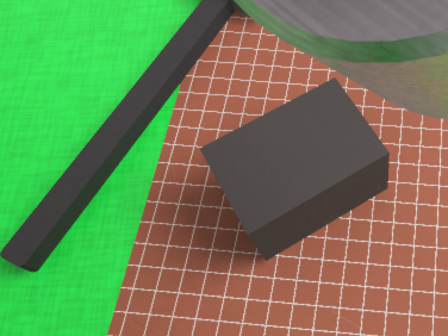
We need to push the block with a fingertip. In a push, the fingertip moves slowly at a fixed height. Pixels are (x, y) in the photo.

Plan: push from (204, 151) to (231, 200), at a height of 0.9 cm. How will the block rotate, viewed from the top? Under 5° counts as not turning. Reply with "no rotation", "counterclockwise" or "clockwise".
counterclockwise
